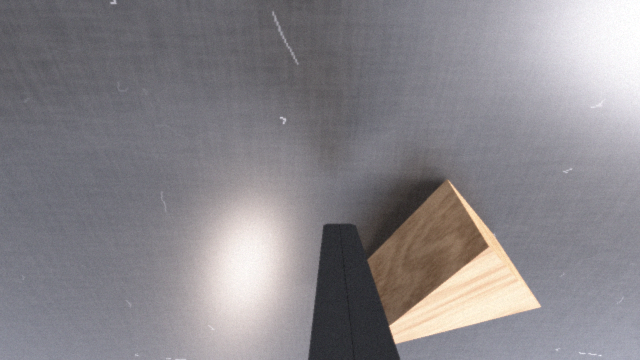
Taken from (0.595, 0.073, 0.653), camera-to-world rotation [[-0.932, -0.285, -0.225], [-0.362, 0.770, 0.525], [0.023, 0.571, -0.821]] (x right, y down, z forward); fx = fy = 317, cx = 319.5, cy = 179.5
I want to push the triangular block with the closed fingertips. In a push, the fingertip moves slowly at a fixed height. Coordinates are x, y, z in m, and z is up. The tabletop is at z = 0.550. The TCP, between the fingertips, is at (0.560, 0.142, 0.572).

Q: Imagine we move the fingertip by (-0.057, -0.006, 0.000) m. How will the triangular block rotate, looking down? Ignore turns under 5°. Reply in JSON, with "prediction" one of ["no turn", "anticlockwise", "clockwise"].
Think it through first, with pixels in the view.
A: The push goes from (338, 229) to (482, 257).
In the view, it goes mostly right.
The center of mass is at (438, 267). Projected to the push's height, it's at (441, 276).
The push's line passes above the center of mass.
Pushing right, above the center of mass, turns it clockwise.
Answer: {"prediction": "clockwise"}

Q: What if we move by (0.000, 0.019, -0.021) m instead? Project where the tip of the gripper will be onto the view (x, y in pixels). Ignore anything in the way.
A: (318, 226)

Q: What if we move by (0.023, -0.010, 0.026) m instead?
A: (275, 252)

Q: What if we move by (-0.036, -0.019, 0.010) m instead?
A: (469, 237)

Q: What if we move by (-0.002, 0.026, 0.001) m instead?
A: (317, 279)

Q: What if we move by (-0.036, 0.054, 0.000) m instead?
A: (363, 329)

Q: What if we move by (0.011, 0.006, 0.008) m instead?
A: (300, 250)
